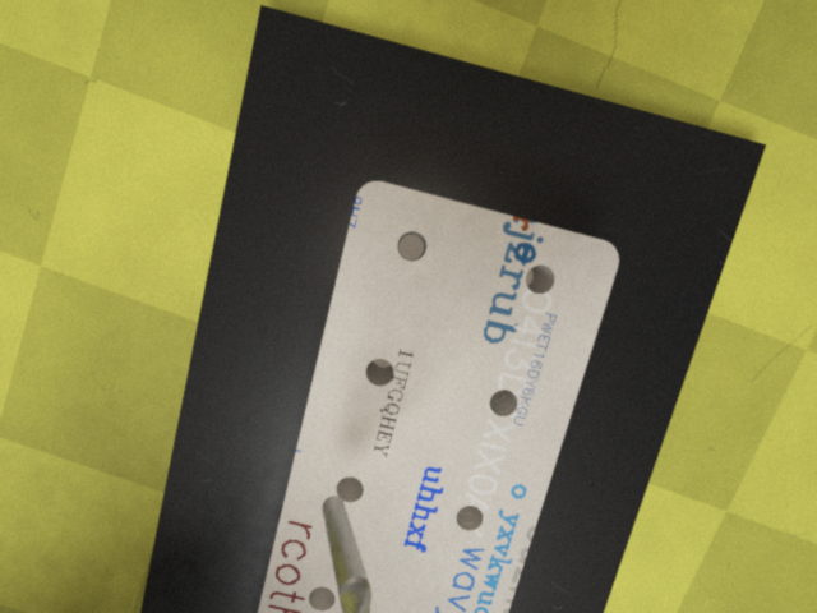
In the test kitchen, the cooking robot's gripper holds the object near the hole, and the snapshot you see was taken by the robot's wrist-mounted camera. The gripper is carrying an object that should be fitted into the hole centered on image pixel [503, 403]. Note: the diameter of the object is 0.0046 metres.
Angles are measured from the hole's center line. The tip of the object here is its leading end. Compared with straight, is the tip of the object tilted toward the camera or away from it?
The tip is tilted 7° away from the camera.
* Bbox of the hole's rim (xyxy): [489, 389, 517, 416]
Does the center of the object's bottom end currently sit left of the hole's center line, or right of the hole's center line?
Left
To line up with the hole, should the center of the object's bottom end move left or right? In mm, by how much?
Right, 39.0 mm
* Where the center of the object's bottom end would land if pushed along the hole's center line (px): (341, 476)
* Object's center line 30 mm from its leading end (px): (356, 598)
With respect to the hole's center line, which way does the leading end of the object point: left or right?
Left
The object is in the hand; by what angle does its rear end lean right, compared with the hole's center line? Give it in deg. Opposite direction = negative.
+17
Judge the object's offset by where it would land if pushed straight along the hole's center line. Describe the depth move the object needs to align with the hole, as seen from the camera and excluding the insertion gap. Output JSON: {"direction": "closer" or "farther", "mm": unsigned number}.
{"direction": "closer", "mm": 14.8}
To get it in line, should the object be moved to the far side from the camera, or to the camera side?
To the camera side, 14.8 mm.
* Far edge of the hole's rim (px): (504, 416)
